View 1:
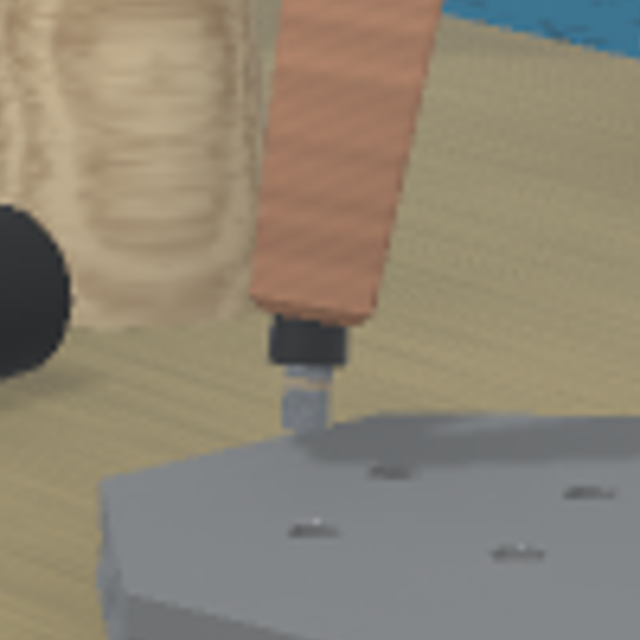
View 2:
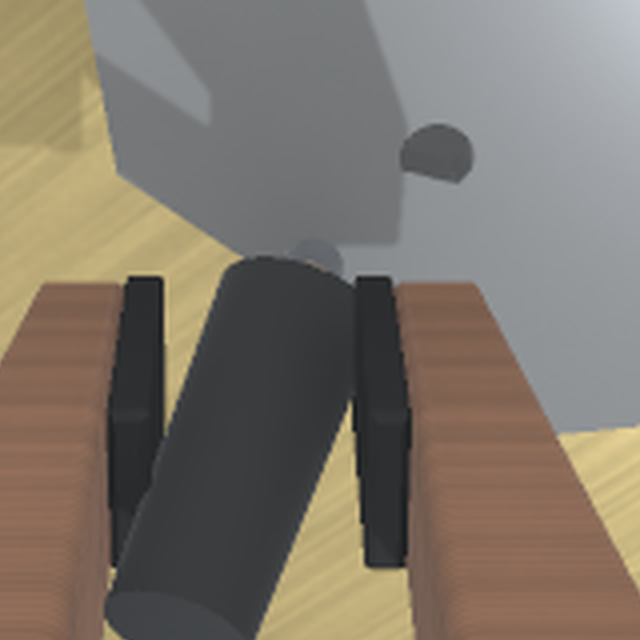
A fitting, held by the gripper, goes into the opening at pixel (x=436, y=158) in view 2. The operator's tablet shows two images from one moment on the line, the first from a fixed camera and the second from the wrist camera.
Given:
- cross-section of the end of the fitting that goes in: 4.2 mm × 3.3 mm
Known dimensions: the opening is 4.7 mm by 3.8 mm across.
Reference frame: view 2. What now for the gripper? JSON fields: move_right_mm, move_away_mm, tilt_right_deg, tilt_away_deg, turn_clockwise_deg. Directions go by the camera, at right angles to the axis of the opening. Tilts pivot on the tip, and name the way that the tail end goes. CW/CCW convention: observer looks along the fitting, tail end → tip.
{"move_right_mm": 8.6, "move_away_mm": -6.5, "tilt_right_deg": 11, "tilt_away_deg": 4, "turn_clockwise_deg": 0}

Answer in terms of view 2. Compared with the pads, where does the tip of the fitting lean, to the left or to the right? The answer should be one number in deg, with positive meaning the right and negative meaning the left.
11

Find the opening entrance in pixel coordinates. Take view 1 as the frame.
[390, 471]

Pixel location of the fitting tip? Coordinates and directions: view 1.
[300, 431]

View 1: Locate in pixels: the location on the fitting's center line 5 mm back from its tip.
[306, 368]

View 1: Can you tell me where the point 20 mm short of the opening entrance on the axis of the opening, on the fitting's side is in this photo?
[400, 219]

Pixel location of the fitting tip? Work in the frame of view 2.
[314, 265]

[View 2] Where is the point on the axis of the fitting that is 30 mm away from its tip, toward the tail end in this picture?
[218, 520]

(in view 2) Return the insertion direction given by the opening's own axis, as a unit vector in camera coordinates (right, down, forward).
[0.01, -0.54, 0.84]

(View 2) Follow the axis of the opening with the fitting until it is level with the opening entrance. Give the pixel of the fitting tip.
[313, 257]

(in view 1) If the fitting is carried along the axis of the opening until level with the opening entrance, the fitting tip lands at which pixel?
[300, 444]
